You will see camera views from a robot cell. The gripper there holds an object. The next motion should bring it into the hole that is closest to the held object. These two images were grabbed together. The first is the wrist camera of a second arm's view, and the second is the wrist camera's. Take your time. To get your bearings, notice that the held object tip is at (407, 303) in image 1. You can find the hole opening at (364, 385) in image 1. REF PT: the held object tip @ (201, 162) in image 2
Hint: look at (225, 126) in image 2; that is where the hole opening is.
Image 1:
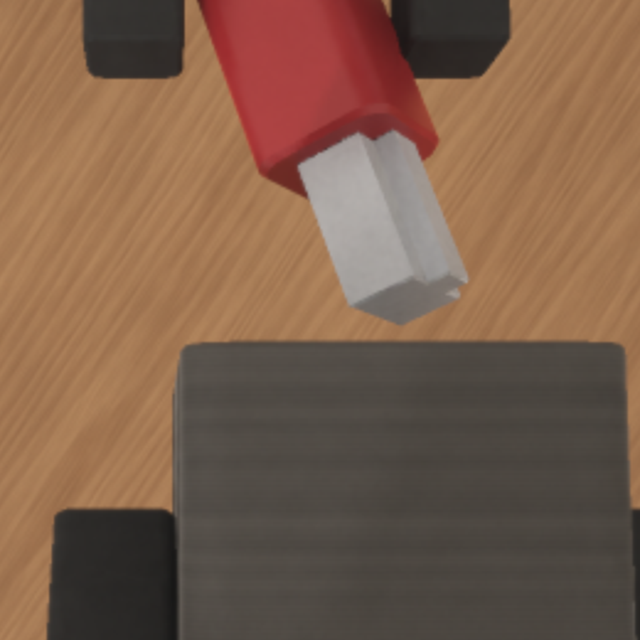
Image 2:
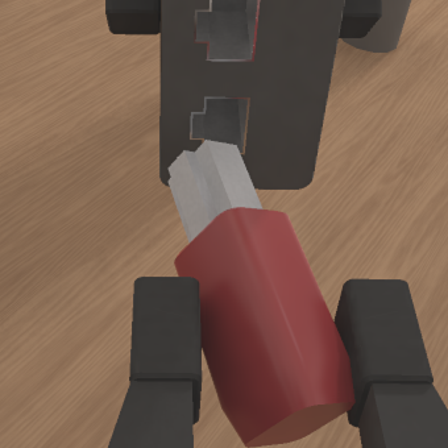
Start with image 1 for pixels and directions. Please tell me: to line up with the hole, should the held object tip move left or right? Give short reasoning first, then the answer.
Tip at (407, 303), hole at (364, 385)
Gap along the axis ≈ 7.7 mm
Pushed straight in, it lands at (408, 387)
Its miss has a component of 44.2 px right
Scale that way ≈ 11.21 px/mm
Offset = 44.2 / 11.21 = 3.9 mm
Answer: left

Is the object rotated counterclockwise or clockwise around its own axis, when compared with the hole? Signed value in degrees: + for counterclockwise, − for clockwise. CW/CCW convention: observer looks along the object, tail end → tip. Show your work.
Across its tip, its midline runs from (365, 323) to (449, 282)
Matched to the hole, that would run from (361, 316) to (452, 289)
So it's rolled about 31° clockwise
Answer: -31

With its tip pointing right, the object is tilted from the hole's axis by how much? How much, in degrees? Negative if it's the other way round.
+19

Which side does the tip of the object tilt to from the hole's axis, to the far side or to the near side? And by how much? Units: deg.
near side, 11°

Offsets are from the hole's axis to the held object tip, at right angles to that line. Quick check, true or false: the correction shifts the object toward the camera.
True
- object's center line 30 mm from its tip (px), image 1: (302, 29)
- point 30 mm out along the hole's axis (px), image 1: (359, 59)
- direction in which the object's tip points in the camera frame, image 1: [0.29, 0.90, -0.34]
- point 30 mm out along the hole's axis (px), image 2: (234, 254)
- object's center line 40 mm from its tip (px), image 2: (285, 385)
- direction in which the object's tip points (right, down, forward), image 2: [-0.28, -0.80, 0.53]
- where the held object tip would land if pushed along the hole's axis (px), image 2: (200, 133)

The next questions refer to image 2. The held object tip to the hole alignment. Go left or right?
right

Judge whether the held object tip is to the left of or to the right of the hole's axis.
left
